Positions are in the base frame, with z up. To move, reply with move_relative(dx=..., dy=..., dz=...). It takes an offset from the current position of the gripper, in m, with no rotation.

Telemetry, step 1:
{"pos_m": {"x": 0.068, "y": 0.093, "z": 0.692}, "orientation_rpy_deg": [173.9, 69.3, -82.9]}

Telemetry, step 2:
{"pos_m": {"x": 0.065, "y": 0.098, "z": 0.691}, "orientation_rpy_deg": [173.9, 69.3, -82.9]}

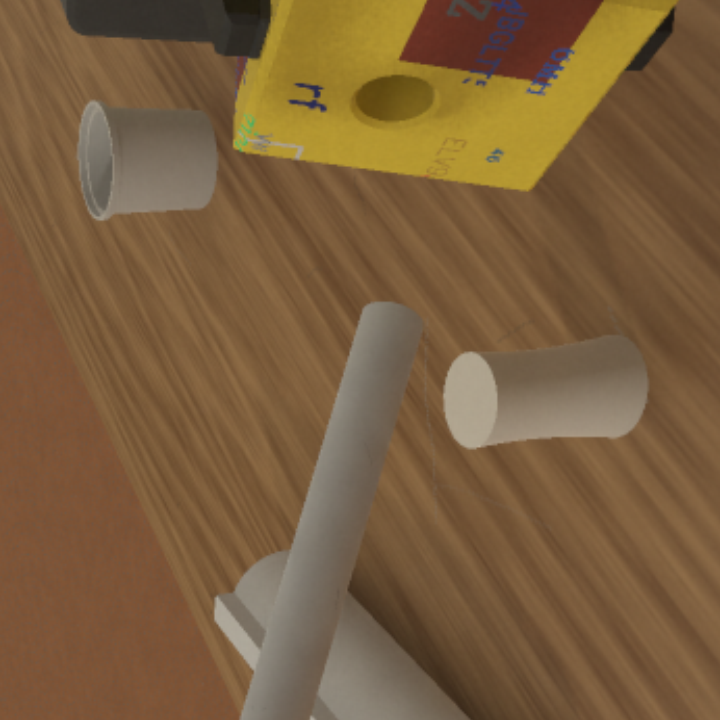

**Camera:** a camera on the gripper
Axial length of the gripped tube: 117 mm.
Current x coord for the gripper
0.065
